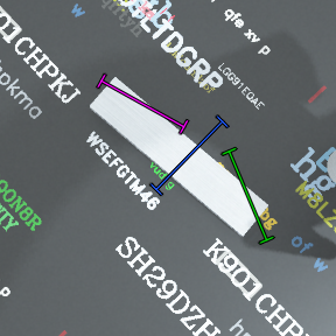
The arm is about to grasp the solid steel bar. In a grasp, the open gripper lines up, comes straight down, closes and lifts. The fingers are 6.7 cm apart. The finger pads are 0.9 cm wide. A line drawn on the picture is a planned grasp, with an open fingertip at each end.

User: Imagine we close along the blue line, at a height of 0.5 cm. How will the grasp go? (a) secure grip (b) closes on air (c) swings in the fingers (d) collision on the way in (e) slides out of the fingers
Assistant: a
